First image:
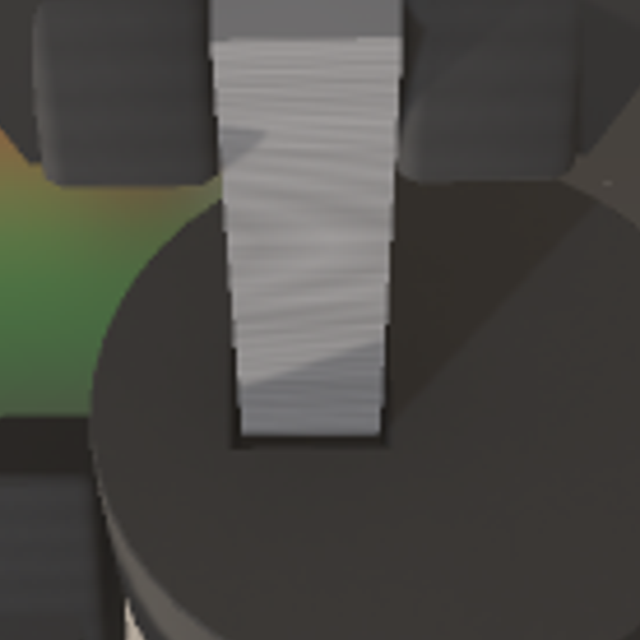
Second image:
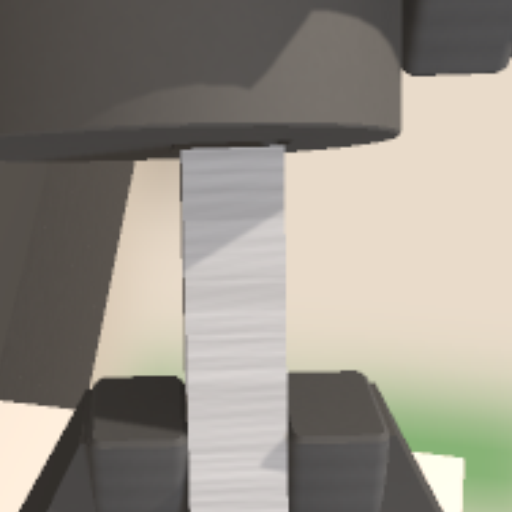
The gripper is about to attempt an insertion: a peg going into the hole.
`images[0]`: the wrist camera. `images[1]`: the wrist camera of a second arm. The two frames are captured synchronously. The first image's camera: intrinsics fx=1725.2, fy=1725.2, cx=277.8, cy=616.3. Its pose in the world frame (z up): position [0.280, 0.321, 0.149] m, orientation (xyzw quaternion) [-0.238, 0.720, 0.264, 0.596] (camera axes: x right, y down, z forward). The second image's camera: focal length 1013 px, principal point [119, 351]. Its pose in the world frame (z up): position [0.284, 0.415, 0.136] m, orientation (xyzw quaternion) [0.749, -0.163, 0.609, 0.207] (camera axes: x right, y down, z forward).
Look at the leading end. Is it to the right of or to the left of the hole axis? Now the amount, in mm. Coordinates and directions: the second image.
0.0 mm

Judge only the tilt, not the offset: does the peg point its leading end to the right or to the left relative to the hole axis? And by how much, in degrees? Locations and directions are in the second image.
0 degrees

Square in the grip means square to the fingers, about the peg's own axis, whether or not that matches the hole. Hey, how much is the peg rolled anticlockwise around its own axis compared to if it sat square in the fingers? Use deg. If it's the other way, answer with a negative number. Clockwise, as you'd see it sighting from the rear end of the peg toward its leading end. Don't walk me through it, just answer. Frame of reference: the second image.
0
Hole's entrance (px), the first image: [310, 379]
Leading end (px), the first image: [310, 375]
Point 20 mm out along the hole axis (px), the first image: [308, 177]
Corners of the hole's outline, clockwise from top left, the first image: [235, 317], [384, 315], [388, 443], [233, 445]
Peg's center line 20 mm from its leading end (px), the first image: [307, 172]
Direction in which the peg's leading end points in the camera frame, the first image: [0.02, 0.43, 0.90]
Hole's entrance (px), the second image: [229, 146]
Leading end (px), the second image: [229, 150]
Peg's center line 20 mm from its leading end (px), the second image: [233, 368]
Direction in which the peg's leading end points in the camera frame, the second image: [-0.03, -0.99, -0.13]
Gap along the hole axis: 0.4 mm
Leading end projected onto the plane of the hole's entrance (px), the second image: [229, 146]
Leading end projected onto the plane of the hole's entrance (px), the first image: [310, 379]
